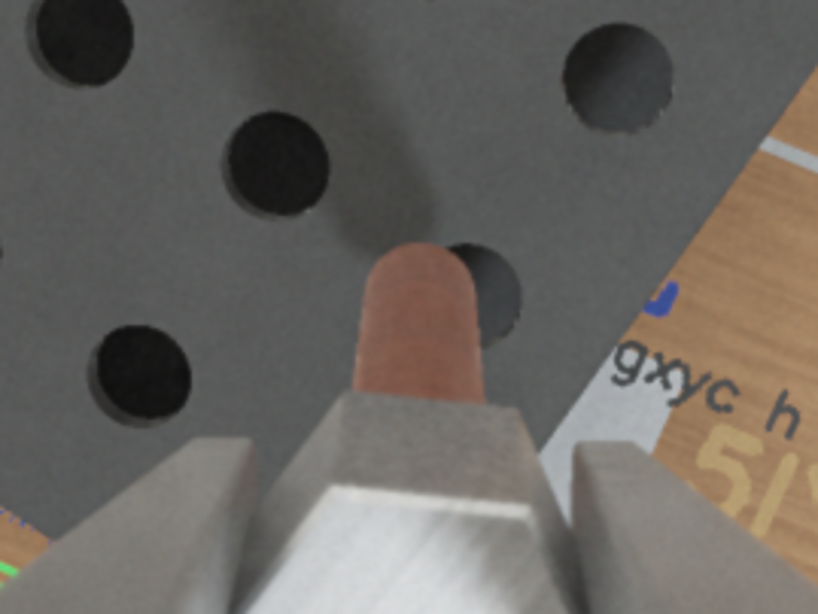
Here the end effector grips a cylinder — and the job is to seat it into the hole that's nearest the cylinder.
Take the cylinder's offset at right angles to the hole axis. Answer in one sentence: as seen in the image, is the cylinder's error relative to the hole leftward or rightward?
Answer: Its error is leftward.

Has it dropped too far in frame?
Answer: No

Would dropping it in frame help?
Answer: Yes

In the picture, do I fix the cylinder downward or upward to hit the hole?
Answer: Fix it downward in the picture.

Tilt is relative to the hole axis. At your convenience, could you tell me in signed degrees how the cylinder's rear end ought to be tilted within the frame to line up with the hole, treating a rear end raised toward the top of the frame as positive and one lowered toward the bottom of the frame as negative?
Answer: +3°

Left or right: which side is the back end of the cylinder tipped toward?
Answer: Right

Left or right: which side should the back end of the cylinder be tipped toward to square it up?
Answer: Left

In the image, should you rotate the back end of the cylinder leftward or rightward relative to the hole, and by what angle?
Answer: Leftward, 5°
